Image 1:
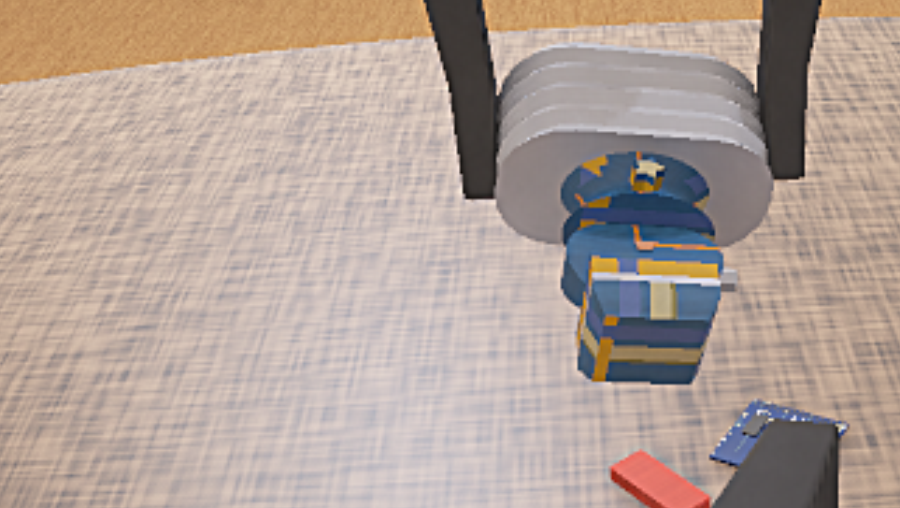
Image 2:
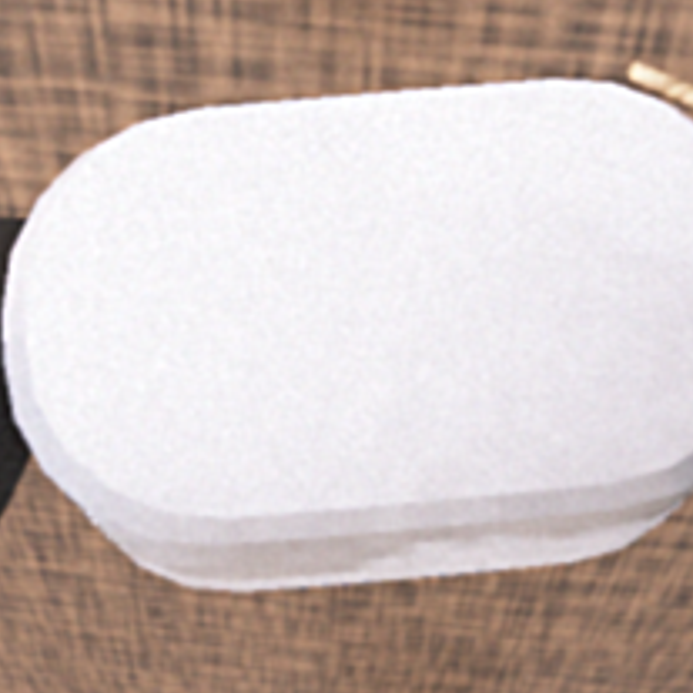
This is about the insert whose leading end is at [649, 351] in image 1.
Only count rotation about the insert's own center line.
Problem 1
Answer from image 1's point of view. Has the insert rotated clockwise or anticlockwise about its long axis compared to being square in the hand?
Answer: Clockwise
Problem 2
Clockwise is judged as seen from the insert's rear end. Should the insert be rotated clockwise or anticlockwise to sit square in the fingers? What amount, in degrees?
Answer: 10 degrees clockwise
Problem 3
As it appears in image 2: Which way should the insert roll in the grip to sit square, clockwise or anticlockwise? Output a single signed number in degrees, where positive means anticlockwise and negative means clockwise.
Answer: -10
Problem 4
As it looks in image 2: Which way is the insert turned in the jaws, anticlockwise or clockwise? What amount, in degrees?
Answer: 10 degrees anticlockwise
